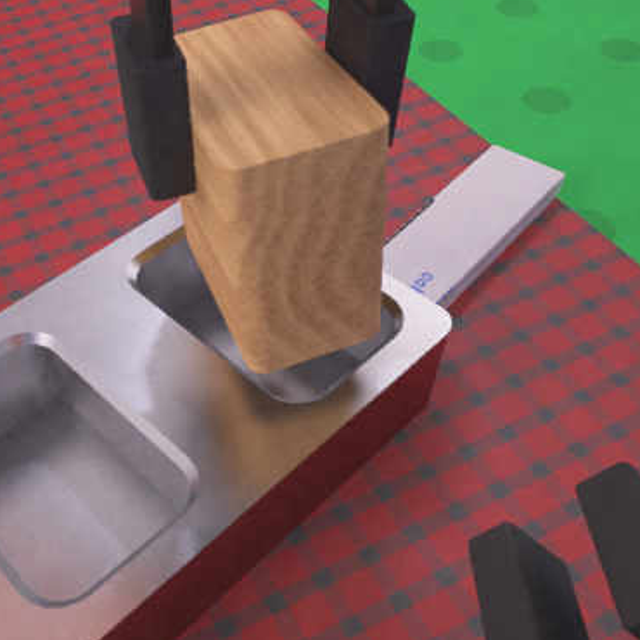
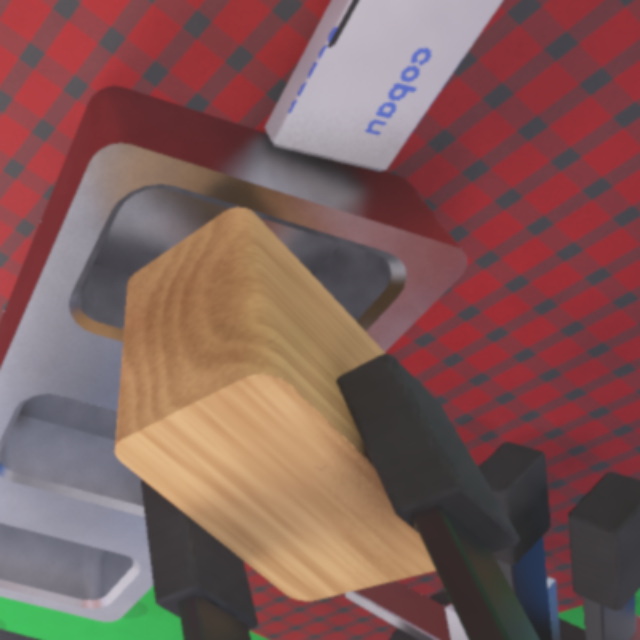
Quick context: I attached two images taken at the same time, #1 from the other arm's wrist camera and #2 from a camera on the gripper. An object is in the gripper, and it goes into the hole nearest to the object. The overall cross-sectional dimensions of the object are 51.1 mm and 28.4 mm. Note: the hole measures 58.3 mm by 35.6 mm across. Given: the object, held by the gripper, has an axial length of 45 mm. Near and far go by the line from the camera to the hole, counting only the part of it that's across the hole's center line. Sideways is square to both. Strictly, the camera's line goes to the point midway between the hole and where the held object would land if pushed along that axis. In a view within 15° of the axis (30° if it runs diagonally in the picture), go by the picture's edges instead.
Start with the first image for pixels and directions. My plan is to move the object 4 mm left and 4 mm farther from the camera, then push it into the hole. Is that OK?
Not yet. Tilt the object's back end 5° right and 4° closer to the camera, pivoting on its leading end. Roll it 25° counterclockwise, as seen from its back end. Then make that move, and slide it straight in.
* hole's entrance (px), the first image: (260, 292)
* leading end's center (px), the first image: (276, 280)
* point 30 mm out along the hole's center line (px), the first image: (257, 182)
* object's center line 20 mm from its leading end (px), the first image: (267, 202)
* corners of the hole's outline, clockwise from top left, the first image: (122, 270), (229, 201), (408, 315), (298, 407)
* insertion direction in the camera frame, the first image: [0.04, 0.58, 0.81]
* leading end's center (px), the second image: (257, 324)
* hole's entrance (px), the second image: (228, 296)
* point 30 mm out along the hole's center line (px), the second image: (257, 399)
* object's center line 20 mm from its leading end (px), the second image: (268, 393)
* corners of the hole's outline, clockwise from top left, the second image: (135, 184), (412, 269), (304, 387), (68, 319)
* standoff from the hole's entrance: 7 mm
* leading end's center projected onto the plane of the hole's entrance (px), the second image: (250, 302)
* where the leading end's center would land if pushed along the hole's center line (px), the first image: (275, 303)
